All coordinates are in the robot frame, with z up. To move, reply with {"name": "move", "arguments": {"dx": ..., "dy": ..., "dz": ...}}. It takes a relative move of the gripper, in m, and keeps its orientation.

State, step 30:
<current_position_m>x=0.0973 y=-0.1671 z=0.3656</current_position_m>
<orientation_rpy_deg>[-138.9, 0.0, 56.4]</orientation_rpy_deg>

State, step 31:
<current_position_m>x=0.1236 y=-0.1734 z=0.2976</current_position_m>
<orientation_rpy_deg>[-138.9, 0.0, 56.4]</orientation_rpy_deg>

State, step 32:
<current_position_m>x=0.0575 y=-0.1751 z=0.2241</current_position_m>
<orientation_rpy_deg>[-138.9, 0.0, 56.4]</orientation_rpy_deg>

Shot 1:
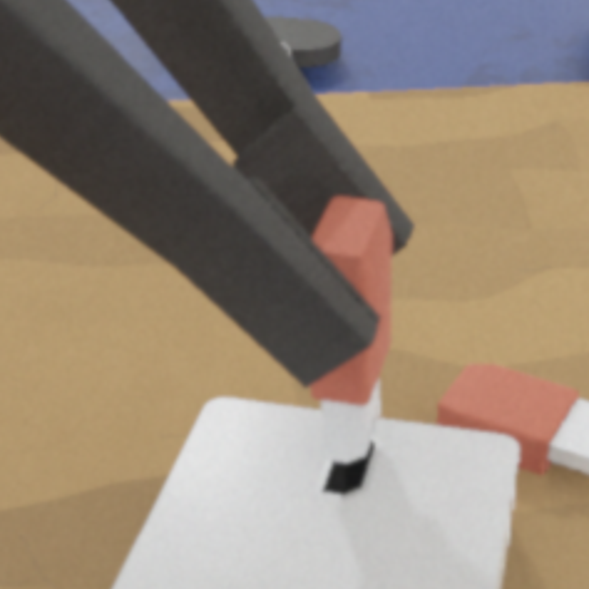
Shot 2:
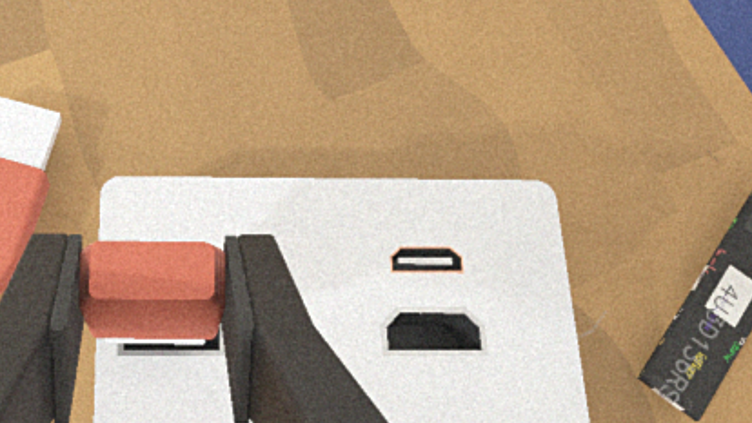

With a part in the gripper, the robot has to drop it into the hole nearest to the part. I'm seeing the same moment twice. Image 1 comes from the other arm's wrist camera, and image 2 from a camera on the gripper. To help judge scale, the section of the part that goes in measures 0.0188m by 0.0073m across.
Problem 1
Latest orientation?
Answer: [-138.9, 0.0, 56.4]

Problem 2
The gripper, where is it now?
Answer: x=0.0575 y=-0.1751 z=0.2241

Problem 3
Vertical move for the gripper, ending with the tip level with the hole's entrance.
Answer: {"name": "move", "arguments": {"dx": 0.0000, "dy": 0.0000, "dz": -0.0052}}

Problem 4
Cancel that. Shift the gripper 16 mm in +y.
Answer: {"name": "move", "arguments": {"dx": 0.0000, "dy": 0.0160, "dz": 0.0000}}

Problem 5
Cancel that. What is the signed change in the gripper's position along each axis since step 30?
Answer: x=-0.0398 y=-0.0080 z=-0.1415
